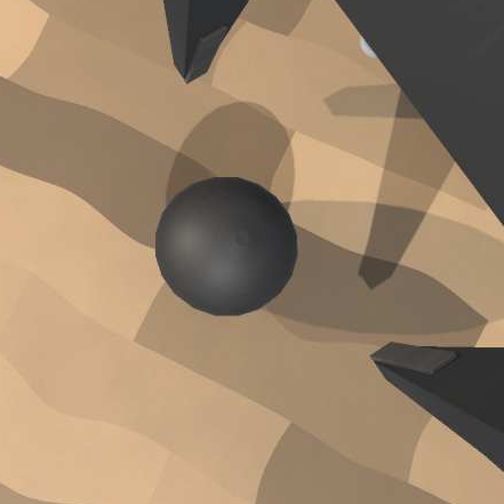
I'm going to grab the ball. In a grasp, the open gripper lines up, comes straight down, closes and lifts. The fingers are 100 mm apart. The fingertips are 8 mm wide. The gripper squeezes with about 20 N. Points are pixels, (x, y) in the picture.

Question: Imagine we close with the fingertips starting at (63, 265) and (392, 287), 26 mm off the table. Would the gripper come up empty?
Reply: No.
